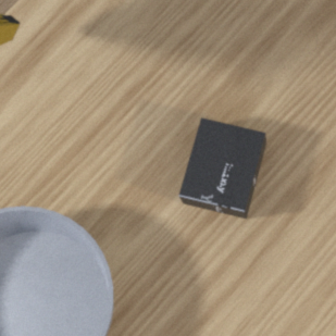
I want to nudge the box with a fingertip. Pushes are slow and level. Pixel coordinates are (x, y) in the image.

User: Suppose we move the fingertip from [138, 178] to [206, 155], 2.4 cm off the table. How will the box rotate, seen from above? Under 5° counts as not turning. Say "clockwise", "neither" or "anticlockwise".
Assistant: clockwise
